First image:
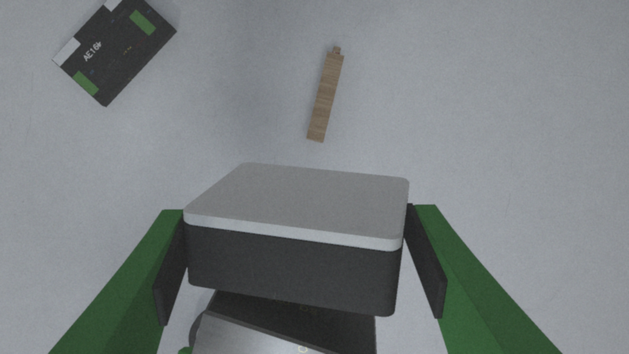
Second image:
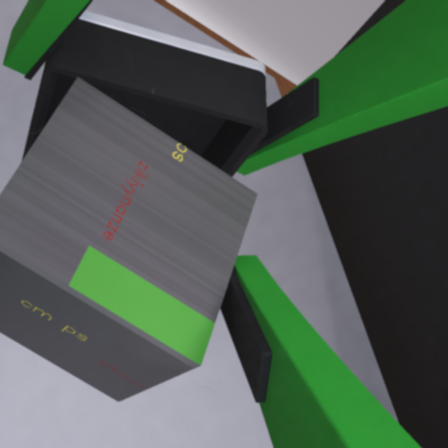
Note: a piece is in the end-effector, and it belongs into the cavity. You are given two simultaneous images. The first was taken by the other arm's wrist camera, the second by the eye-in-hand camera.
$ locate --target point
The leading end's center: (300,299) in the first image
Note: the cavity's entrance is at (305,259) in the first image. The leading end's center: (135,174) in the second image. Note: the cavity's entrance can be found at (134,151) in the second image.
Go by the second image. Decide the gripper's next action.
Swing the piece's tail end 16° right and 5° farther from the camera, pivoting on its leading end. Turn it 8° counterclockwise, as seen from its tail end. Shift the piece 1.2 mm left and 5.0 mm farther from the camera. Then push it straight in.
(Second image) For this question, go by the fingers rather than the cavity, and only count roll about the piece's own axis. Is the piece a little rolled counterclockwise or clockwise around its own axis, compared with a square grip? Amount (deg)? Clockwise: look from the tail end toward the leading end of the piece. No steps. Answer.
24° clockwise
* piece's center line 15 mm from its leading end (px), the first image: (287,333)
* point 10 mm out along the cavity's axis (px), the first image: (304,285)
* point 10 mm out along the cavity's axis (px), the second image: (130,179)
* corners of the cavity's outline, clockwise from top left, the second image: (57,78), (252,131), (194,208), (32,168)
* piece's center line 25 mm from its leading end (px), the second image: (101,243)
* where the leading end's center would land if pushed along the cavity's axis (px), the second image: (139,140)
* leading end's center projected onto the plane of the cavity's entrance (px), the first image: (300,267)
